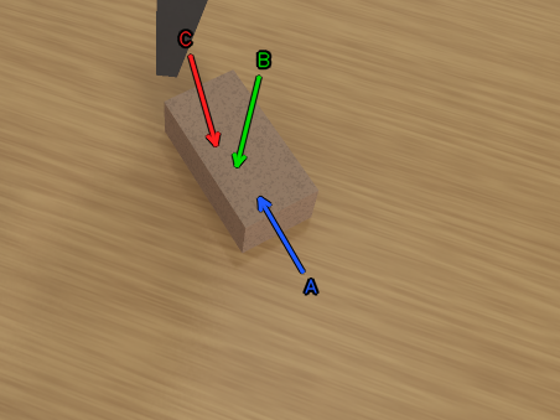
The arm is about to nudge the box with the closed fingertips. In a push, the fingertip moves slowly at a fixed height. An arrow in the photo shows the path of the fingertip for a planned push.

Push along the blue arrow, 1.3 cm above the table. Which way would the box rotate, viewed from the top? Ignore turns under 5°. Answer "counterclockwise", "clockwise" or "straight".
straight
